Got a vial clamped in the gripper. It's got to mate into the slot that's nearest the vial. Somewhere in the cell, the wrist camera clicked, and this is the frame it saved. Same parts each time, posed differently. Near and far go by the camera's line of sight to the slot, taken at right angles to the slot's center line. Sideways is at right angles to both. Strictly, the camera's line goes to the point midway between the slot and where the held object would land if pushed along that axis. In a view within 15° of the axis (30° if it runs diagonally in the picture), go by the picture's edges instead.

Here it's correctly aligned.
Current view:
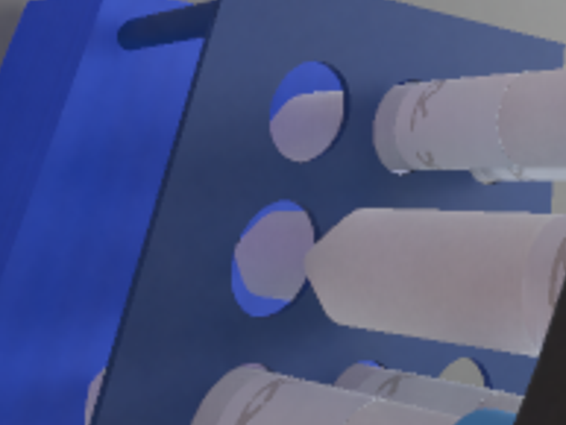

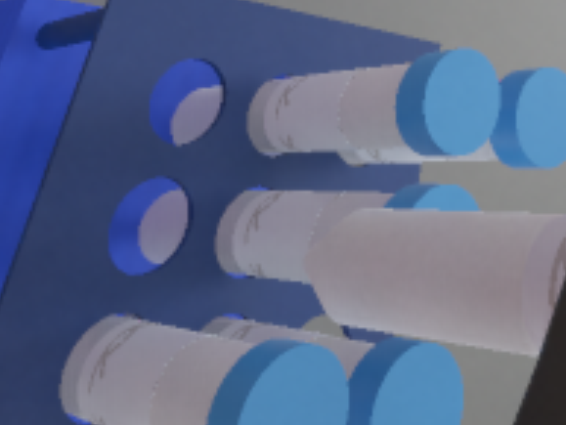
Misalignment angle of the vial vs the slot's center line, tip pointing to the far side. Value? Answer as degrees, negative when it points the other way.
-0.6
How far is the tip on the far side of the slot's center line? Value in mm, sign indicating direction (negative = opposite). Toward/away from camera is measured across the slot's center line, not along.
1.9
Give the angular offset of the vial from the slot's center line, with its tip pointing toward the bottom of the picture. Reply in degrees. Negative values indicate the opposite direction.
0.1

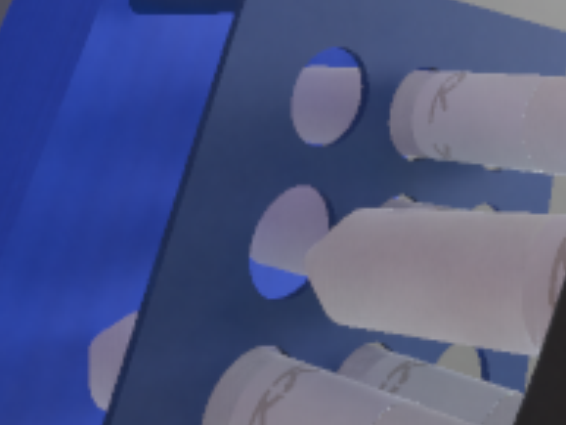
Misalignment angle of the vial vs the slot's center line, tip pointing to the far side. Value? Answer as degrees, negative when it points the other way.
4.6
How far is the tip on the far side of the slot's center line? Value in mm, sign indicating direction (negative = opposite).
-1.2
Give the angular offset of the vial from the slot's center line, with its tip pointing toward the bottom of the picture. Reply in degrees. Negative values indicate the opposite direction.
3.8

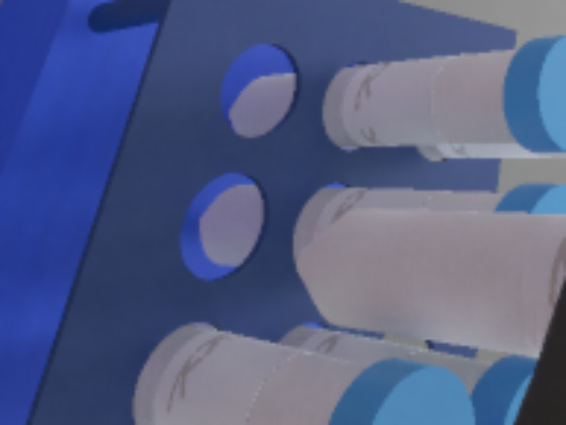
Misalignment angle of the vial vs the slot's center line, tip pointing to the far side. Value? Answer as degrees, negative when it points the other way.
-1.5
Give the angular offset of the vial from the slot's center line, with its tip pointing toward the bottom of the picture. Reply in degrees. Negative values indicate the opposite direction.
0.8

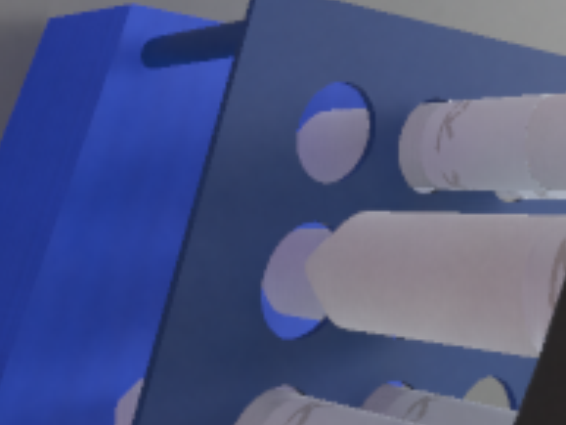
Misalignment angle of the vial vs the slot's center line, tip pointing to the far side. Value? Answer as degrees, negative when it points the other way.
0.4
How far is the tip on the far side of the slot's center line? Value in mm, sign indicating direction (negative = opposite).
-4.0
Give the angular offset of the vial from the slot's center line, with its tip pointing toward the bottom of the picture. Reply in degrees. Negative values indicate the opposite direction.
0.4
